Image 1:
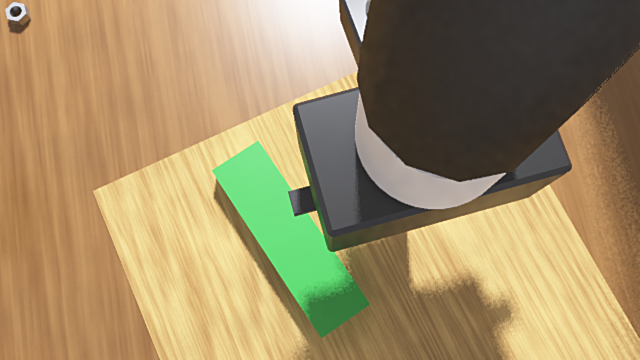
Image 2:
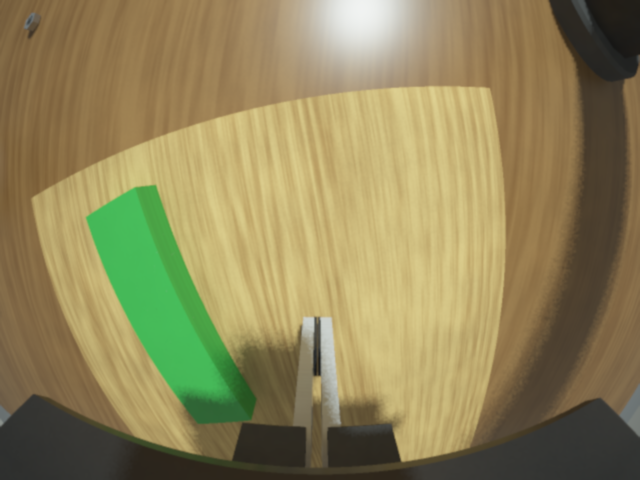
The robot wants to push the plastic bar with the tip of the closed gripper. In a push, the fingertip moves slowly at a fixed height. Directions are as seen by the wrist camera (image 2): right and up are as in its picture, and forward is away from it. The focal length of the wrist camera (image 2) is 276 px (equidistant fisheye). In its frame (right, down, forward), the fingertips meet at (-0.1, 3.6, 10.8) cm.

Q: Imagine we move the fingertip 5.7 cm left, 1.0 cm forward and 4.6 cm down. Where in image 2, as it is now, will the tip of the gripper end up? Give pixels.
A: (208, 399)

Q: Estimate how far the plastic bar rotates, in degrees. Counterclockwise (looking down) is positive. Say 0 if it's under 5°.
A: -21
